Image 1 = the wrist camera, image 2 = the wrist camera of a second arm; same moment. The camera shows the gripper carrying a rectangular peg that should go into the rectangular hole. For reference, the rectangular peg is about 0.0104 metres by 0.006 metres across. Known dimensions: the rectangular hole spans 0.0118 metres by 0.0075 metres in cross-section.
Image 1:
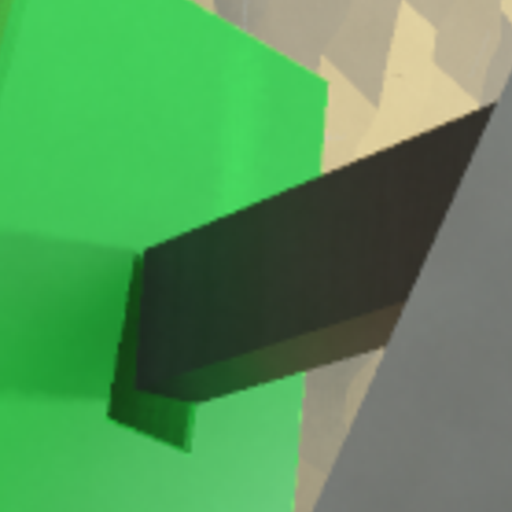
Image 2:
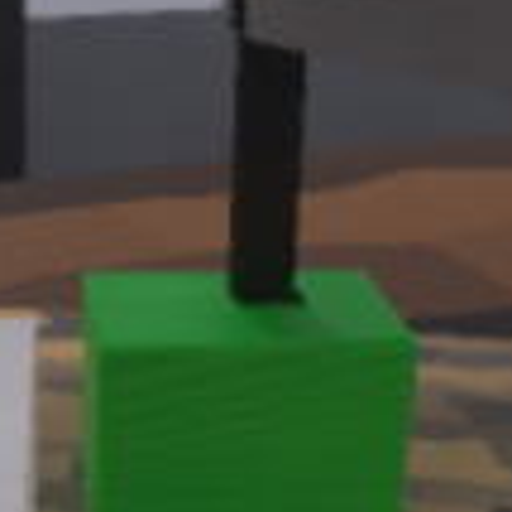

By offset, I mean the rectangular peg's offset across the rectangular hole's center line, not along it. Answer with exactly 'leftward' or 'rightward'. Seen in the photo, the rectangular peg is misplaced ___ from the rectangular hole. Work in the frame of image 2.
leftward
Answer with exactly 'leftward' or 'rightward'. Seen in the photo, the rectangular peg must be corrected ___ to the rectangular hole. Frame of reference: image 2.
rightward
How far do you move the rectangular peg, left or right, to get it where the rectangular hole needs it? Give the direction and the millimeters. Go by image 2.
1.9 mm right
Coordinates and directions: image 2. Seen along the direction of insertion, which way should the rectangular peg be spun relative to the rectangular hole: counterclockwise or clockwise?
It should be spun clockwise.
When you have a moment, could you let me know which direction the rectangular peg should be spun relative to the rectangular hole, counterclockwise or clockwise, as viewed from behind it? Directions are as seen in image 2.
Clockwise
